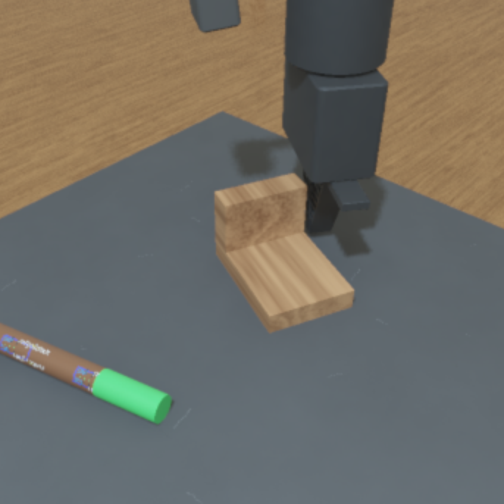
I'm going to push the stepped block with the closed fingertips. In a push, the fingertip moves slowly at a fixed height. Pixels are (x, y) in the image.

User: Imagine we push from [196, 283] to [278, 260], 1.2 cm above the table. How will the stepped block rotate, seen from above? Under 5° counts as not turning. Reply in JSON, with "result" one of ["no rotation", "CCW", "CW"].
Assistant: {"result": "CCW"}
